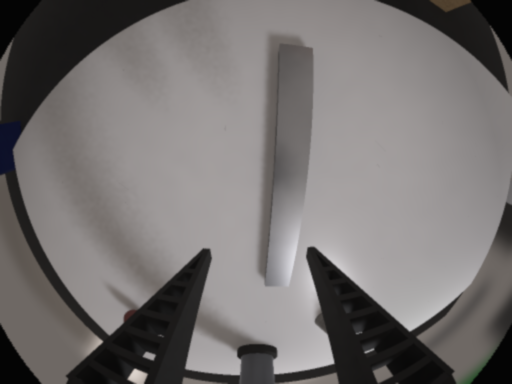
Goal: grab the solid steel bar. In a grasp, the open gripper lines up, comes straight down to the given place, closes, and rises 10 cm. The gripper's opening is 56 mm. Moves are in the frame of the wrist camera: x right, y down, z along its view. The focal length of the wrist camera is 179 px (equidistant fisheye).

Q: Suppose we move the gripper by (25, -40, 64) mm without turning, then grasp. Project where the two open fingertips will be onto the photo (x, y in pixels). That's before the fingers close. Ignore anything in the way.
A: (254, 187) and (313, 186)

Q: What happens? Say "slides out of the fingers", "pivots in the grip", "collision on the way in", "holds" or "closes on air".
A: holds

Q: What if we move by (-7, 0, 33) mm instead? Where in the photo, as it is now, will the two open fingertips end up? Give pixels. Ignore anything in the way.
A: (213, 238) and (286, 238)

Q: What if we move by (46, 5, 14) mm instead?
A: (286, 253) and (359, 246)
